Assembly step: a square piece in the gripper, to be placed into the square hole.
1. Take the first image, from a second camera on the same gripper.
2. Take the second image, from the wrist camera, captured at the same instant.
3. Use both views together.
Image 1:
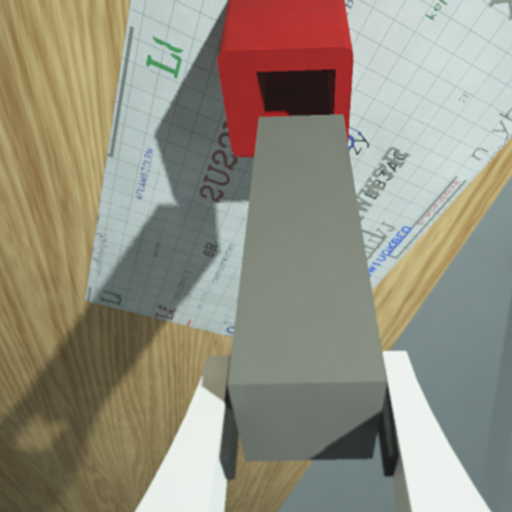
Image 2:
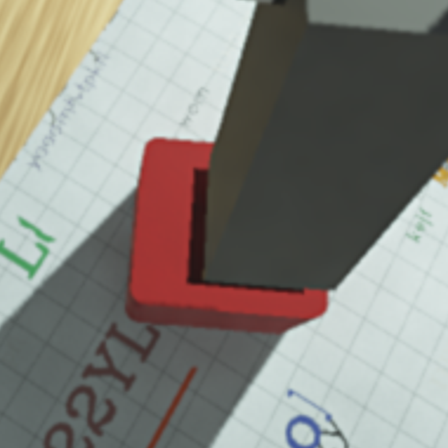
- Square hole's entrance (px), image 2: x=247, y=229
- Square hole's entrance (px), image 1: x=297, y=109
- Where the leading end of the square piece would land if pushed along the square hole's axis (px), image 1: x=300, y=116
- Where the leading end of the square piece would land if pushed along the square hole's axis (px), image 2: x=252, y=241
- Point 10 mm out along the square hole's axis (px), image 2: x=252, y=223
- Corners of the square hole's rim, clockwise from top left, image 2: x=193, y=167, x=305, y=177, x=303, y=294, x=186, y=284

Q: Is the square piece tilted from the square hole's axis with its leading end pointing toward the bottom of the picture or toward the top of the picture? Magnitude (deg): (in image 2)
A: Down, 8°
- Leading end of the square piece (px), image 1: x=301, y=156
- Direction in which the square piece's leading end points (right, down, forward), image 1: [-0.01, -0.75, 0.66]

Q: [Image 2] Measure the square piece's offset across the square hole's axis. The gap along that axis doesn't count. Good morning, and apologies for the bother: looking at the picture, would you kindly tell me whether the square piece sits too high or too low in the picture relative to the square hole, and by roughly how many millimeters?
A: Too low, by 3.4 mm

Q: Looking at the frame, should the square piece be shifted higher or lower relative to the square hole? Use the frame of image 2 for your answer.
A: Higher

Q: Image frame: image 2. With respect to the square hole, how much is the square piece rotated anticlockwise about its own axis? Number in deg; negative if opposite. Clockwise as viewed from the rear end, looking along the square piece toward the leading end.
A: 0
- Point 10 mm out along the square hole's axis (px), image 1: x=297, y=122
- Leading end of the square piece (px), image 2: x=269, y=222
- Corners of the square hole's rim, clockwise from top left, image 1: x=256, y=71, x=336, y=69, x=333, y=142, x=263, y=144

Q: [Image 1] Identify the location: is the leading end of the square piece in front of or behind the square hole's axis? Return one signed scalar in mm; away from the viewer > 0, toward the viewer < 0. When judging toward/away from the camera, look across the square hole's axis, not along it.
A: 3.3
